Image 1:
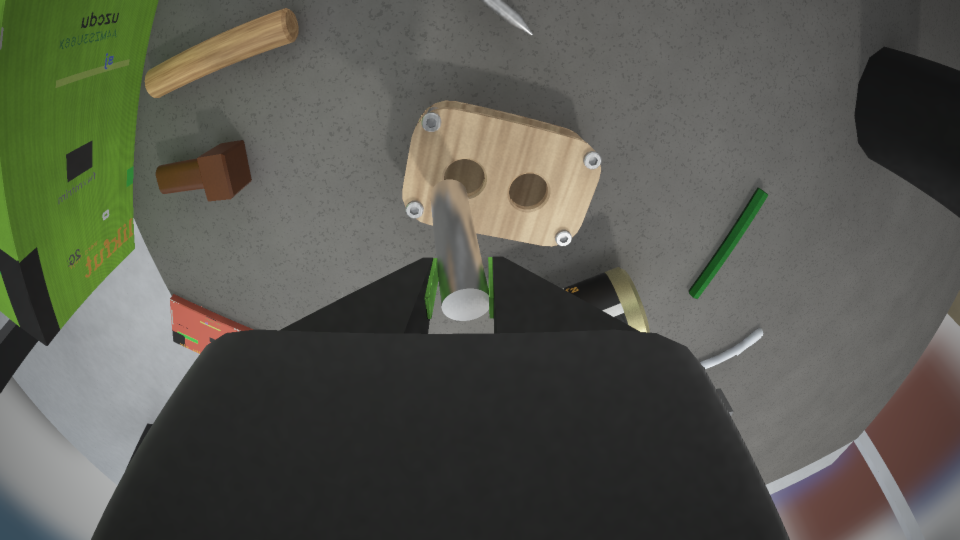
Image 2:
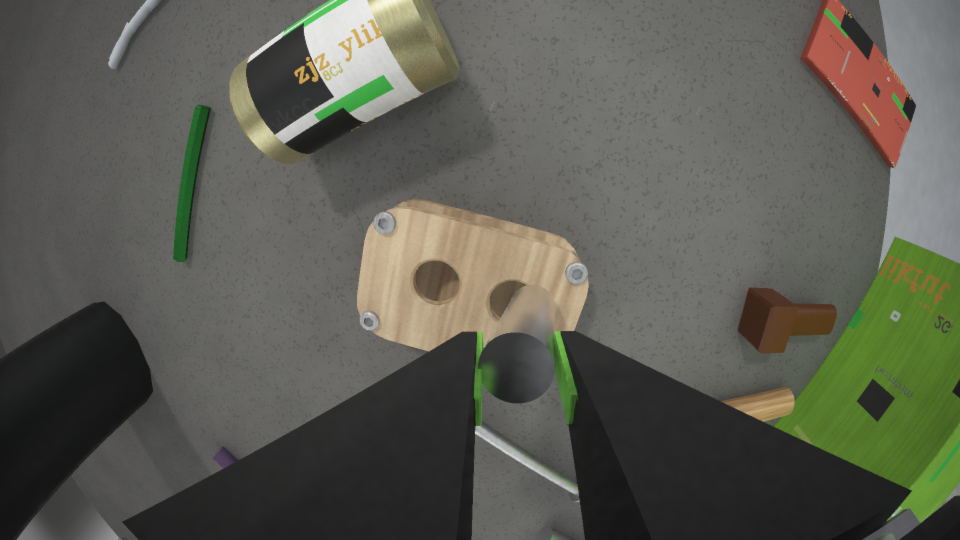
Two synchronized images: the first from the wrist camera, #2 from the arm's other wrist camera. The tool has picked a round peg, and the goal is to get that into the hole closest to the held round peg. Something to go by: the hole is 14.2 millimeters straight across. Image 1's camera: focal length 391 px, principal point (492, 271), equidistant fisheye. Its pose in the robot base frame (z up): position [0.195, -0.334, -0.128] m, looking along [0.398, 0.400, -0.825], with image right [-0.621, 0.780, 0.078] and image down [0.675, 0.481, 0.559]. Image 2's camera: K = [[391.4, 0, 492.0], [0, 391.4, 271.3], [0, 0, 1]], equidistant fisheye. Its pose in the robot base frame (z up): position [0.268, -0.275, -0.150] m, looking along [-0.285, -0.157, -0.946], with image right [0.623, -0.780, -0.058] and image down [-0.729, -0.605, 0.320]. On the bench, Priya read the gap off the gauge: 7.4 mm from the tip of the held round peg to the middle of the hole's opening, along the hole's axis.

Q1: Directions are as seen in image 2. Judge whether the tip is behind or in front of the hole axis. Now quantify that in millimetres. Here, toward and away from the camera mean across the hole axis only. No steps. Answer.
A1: 2.3 mm in front
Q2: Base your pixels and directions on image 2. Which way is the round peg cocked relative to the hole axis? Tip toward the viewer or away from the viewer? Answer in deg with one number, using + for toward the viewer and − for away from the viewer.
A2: -11.8
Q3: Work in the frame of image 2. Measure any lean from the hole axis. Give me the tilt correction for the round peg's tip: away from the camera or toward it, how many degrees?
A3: Toward the camera, 11.8°
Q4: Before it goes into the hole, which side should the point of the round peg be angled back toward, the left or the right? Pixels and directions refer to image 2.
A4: It should be angled back toward the left.
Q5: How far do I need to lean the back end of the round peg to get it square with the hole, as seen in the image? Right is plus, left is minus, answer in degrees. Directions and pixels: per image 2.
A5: 4.9°
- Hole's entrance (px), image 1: (464, 179)
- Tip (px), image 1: (448, 195)
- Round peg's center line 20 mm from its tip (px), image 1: (454, 233)
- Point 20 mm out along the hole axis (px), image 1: (465, 202)
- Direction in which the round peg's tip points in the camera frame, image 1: [-0.17, -0.71, 0.69]
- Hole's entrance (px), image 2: (512, 304)
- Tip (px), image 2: (532, 306)
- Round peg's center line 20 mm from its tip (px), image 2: (527, 324)
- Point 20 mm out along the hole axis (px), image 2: (511, 336)
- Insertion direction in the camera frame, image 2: [0.06, -0.32, 0.95]
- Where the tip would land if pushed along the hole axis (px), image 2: (531, 296)
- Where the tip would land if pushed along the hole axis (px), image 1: (449, 186)
